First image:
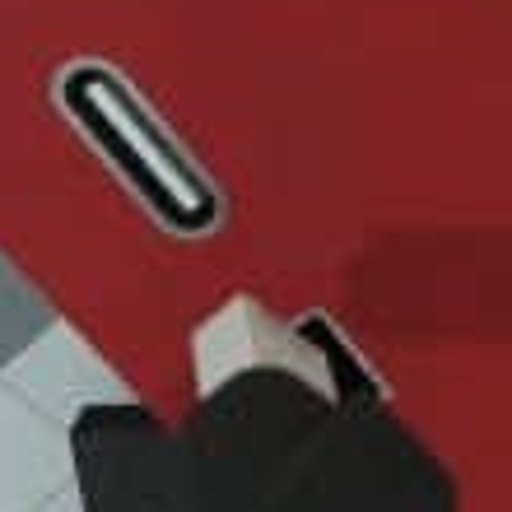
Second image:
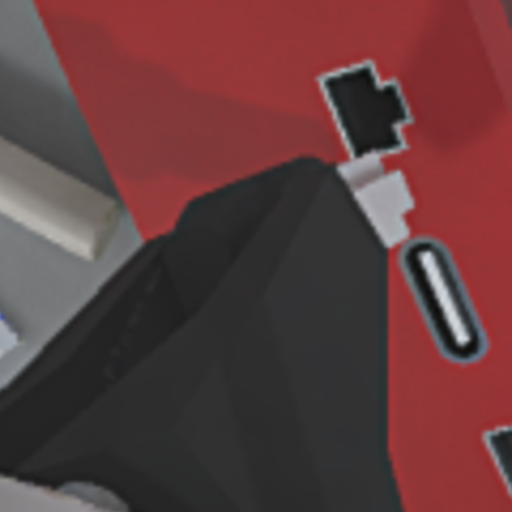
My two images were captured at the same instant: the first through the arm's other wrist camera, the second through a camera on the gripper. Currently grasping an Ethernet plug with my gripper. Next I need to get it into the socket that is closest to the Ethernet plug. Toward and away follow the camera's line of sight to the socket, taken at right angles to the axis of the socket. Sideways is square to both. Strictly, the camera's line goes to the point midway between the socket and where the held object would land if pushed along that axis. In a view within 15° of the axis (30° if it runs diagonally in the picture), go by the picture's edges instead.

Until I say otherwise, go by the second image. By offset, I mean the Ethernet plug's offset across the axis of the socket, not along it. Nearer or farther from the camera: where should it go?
nearer
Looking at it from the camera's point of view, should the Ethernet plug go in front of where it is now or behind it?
front
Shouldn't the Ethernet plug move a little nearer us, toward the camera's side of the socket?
Yes
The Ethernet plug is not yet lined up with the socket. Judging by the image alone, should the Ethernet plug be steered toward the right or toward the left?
Toward the left
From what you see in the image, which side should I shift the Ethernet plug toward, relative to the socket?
The left
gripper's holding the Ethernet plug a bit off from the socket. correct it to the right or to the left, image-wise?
to the left
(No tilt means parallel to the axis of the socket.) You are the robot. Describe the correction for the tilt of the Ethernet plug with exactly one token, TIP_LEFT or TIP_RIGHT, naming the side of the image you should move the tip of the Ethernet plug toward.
TIP_LEFT
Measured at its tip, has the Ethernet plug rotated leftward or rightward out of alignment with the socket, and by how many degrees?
Rightward, 18°
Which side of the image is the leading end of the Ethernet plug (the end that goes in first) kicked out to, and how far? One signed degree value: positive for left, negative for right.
-18°
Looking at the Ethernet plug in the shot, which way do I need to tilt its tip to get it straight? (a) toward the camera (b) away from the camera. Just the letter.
a
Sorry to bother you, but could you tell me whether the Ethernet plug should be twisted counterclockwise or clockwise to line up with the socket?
Clockwise
